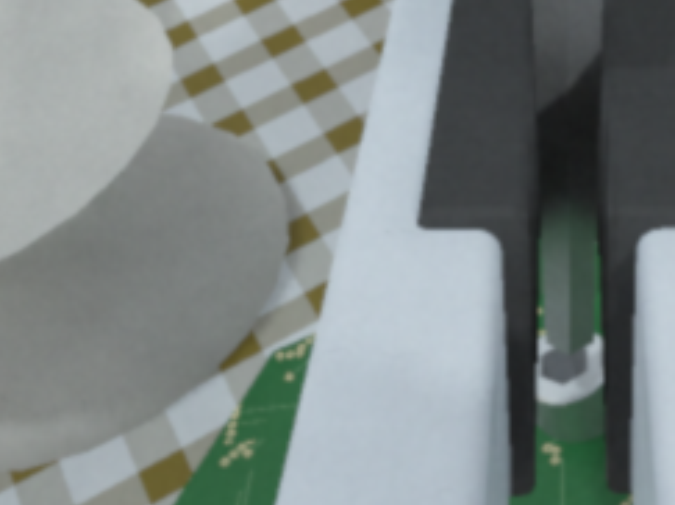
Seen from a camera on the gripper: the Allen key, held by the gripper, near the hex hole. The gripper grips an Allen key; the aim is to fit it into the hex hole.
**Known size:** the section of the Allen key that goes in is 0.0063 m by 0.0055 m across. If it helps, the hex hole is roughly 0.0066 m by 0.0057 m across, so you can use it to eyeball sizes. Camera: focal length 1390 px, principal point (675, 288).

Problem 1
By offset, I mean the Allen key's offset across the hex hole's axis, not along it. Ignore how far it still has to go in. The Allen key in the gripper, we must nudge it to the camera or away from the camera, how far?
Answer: Away from the camera, 2.1 mm.

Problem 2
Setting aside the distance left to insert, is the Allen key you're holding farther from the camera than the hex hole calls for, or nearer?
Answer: Nearer

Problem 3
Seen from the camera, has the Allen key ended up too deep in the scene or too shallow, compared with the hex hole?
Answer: Too shallow

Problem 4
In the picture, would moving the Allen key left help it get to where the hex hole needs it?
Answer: Yes

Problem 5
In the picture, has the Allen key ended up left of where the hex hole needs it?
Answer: No

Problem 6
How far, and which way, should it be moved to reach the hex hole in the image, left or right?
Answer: 1.8 mm left

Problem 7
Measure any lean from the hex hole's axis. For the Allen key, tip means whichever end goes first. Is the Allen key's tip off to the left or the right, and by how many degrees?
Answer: The left, 9°

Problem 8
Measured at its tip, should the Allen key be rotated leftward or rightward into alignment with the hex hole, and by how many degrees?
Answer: Rightward, 9°

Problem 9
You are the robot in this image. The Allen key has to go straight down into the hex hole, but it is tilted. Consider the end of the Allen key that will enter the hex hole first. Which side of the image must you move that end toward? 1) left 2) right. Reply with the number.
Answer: 2

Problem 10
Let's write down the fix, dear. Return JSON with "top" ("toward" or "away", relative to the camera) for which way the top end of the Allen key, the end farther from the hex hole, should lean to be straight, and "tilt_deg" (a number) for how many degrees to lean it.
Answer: {"top": "away", "tilt_deg": 13}

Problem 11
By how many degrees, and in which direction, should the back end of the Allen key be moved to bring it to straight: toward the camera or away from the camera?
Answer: 13°, away from the camera

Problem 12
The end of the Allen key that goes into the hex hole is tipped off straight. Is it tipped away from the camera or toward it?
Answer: away
